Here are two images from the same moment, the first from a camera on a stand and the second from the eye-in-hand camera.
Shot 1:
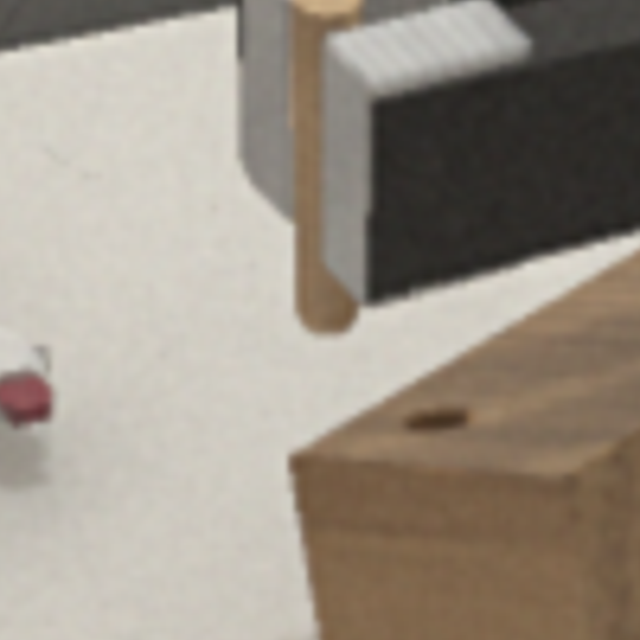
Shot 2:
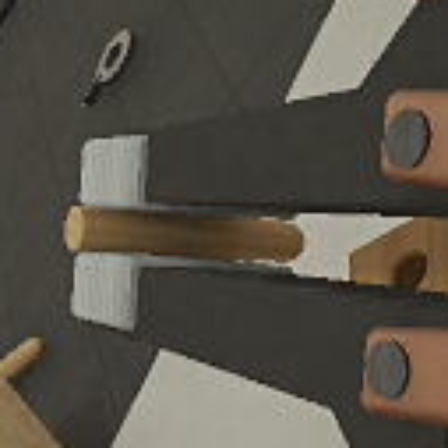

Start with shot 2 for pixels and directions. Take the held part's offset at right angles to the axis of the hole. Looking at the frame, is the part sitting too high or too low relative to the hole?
Too low

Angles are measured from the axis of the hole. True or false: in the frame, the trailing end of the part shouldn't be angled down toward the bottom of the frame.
True

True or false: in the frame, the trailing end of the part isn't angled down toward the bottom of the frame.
False

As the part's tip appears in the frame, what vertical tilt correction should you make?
Tip tilted down

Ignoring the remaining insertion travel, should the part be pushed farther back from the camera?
No.

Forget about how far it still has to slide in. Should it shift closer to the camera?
Yes

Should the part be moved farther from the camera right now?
No
